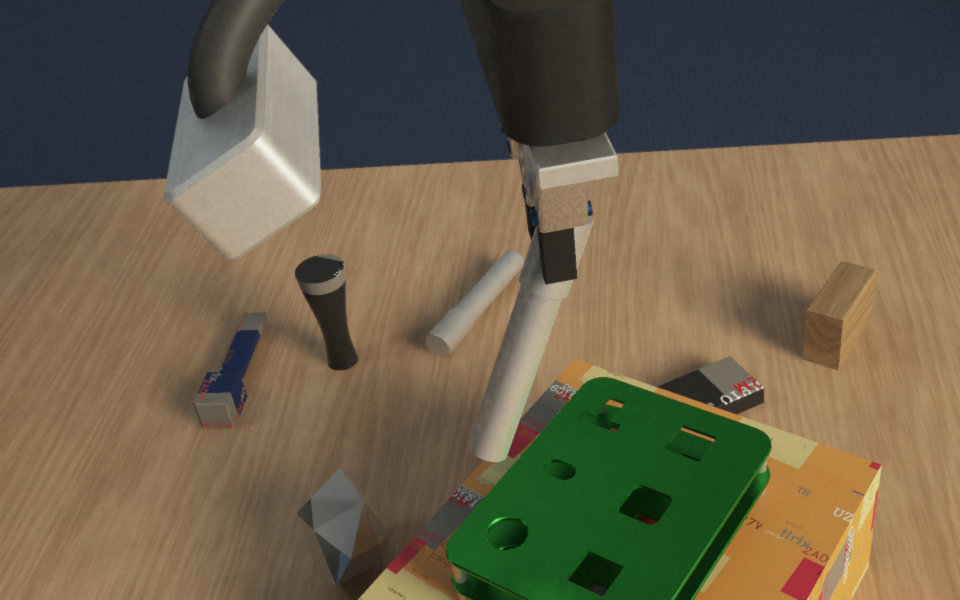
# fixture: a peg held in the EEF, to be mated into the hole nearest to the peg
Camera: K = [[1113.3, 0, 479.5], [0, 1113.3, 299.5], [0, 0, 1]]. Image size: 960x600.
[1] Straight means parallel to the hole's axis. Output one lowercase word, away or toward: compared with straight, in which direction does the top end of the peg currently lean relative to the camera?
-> away
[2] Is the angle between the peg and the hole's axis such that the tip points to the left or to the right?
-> left
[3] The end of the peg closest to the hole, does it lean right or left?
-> It leans left.
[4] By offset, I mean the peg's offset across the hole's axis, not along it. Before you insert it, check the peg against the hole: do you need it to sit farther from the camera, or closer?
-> Closer
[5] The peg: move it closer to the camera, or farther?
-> Closer
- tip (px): [487, 449]
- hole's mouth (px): [507, 532]
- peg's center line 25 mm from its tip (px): [507, 390]
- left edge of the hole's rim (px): [486, 536]
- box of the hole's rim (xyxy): [486, 517, 527, 548]
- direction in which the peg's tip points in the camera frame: [-0.28, 0.87, 0.40]
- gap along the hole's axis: 40.7 mm
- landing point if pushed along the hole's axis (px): [500, 527]
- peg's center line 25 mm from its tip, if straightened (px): [478, 397]
